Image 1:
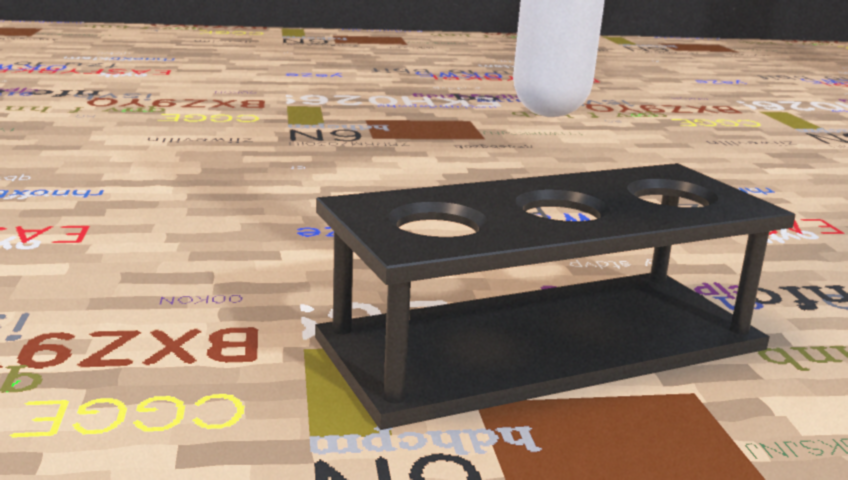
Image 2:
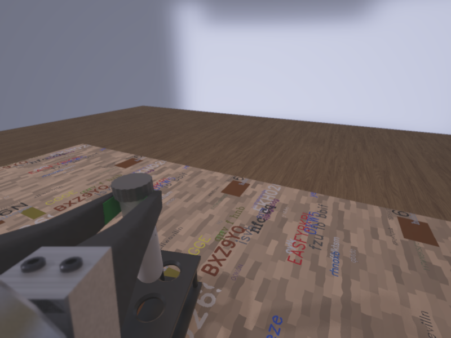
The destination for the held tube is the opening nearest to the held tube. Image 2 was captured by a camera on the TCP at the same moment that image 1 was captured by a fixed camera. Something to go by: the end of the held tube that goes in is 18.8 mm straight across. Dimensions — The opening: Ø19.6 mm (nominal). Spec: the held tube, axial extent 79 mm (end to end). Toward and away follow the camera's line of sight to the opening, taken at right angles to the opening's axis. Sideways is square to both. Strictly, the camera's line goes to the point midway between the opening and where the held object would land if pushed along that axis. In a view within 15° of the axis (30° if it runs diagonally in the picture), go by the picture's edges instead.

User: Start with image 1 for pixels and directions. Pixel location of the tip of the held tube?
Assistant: [548, 115]

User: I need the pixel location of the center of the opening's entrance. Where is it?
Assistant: [562, 204]

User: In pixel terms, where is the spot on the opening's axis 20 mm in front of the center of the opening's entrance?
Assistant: [571, 126]

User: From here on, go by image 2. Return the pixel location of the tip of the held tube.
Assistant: [151, 278]

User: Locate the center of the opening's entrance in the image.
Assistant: [150, 306]

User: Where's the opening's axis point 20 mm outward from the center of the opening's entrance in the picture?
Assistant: [146, 287]

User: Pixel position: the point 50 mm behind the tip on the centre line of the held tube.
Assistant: [140, 220]

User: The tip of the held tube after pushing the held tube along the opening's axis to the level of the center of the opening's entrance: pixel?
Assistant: [155, 299]

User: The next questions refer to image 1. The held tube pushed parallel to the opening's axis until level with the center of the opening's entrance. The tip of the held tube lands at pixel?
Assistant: [539, 205]

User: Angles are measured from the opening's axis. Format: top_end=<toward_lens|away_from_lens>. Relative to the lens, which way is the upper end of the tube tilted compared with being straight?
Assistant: top_end=toward_lens

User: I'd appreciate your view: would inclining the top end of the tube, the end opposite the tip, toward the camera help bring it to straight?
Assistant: No

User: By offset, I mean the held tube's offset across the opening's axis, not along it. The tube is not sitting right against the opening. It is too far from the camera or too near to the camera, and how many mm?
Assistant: Too near to the camera, by 2.4 mm.

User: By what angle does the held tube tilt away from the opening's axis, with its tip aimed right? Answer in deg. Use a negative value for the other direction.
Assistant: -1

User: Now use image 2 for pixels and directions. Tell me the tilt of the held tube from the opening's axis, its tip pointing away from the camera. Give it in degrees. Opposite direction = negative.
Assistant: -1
